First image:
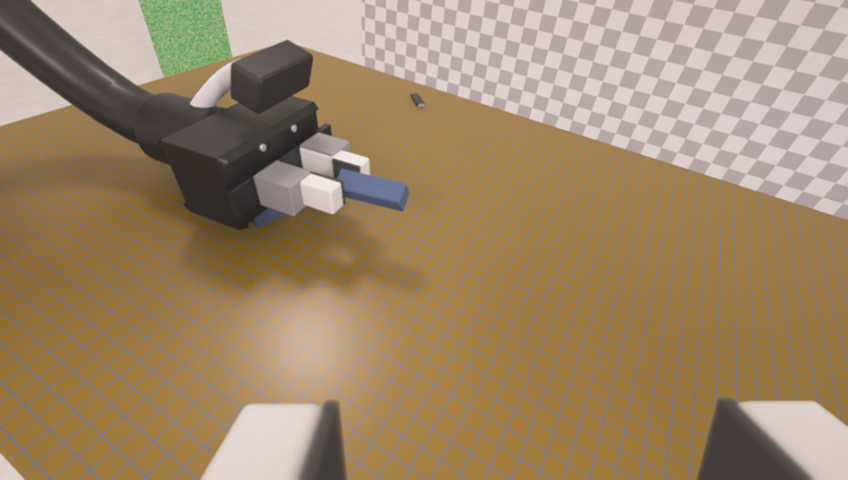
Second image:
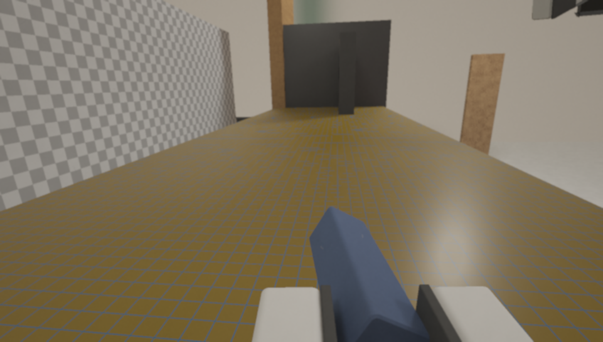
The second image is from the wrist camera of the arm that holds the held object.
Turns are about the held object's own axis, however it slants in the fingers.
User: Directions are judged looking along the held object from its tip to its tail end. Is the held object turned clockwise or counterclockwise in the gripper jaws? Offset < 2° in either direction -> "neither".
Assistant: Counterclockwise
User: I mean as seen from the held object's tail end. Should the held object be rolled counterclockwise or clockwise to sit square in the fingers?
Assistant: Counterclockwise
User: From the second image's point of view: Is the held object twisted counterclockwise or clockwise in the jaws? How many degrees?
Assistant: Clockwise, 31°
